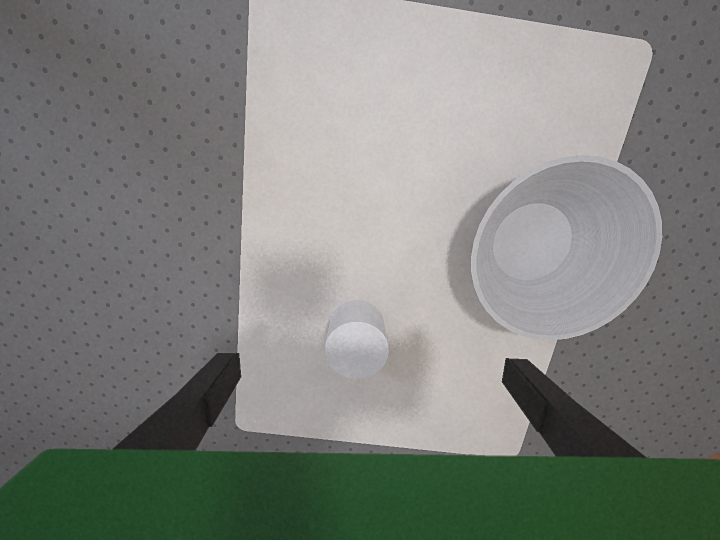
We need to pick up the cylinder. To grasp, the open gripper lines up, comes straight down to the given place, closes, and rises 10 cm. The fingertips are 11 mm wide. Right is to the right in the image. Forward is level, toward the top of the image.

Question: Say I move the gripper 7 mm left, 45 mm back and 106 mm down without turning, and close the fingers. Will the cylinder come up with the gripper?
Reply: Yes.

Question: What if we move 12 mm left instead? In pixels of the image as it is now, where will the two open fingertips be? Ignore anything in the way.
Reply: (208, 364) and (471, 369)

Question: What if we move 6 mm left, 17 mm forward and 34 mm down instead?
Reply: (249, 291) and (463, 296)

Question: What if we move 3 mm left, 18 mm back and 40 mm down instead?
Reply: (266, 351) and (460, 355)

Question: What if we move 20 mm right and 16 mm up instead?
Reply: (283, 391) and (582, 396)
